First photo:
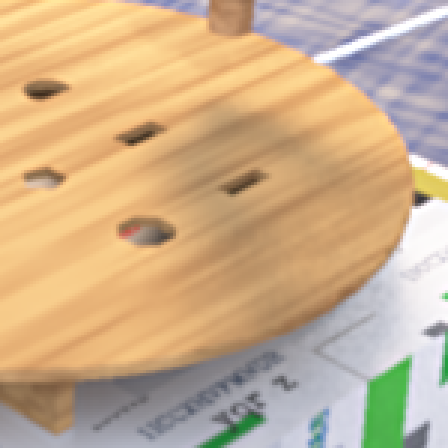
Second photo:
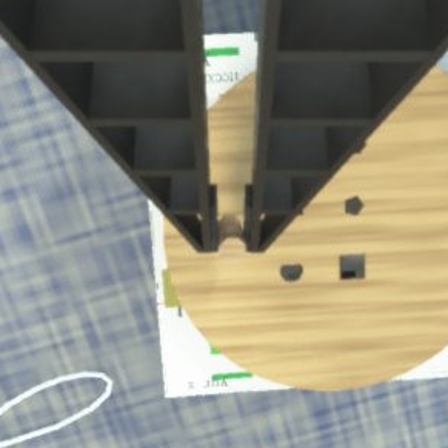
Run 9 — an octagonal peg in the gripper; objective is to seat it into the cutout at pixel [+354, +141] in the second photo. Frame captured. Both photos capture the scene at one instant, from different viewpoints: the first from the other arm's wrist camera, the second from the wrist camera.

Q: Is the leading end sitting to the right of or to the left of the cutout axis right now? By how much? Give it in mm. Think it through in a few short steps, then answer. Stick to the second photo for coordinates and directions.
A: Leading end at (229, 225), cutout at (354, 141)
Gap along the axis ≈ 10.6 mm
Pushed straight in, it lands at (226, 217)
Its miss has a component of 125.6 px to the left
Scale that way ≈ 3.29 px/mm
Offset = 125.6 / 3.29 = 38.2 mm
=> 38.2 mm left

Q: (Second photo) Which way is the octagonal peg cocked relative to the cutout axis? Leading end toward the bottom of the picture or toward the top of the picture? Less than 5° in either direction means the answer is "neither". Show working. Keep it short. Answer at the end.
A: Leading end at (229, 225)
20 mm back along its center line: (231, 243)
If it were straight, that would be at (234, 244)
The difference has a component of 1.0 px toward the top of the picture
At about 3.64 px/mm, that's 1.0 / 3.64 = 0.3 mm
Its tail end leans asin(0.3 / 20) = 1° that way, so its leading end points toward the bottom of the picture
=> neither

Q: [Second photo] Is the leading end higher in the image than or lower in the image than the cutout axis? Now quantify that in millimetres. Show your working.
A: Leading end at (229, 225), cutout at (354, 141)
Gap along the axis ≈ 10.6 mm
Pushed straight in, it lands at (226, 217)
Its miss has a component of 74.1 px toward the bottom of the picture
Scale that way ≈ 3.3 px/mm
Offset = 74.1 / 3.3 = 22.5 mm
=> 22.5 mm lower
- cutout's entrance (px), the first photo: (146, 231)
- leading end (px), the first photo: (229, 27)
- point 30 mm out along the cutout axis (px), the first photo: (155, 25)
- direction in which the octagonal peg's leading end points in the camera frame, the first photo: [-0.07, 0.89, 0.44]
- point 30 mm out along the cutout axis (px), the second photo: (381, 157)
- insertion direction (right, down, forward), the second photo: [-0.07, -0.34, 0.94]
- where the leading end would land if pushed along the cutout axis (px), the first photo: (225, 91)
